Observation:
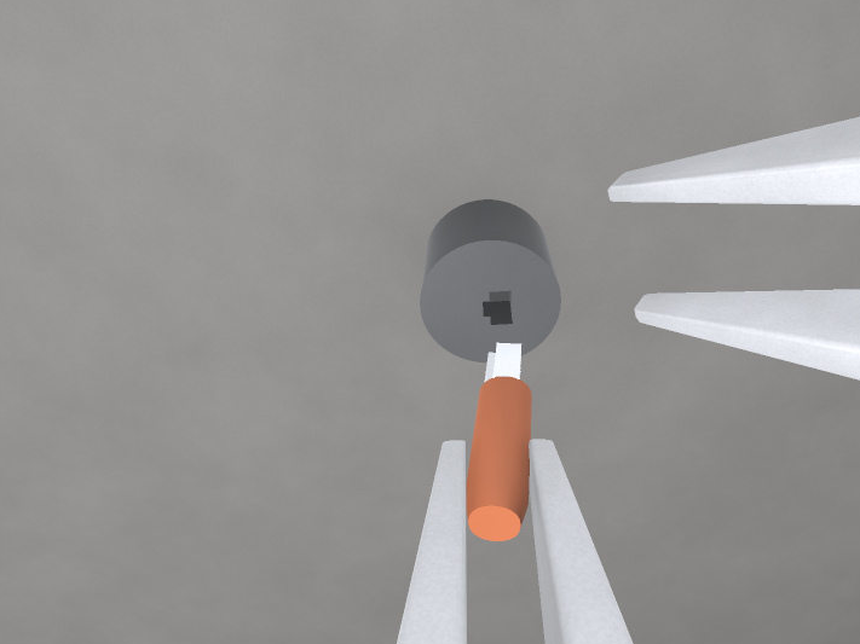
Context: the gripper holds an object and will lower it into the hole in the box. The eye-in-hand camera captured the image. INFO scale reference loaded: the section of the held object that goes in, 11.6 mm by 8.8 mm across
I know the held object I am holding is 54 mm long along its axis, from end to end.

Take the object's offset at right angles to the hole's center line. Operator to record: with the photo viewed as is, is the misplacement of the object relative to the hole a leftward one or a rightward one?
Rightward
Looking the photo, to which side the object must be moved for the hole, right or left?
Left
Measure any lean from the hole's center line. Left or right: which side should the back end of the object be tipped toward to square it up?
Right
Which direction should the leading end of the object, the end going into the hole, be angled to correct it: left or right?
left
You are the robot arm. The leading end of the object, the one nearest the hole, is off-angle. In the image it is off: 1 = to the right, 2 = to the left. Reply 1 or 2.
1
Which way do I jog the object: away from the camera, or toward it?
away
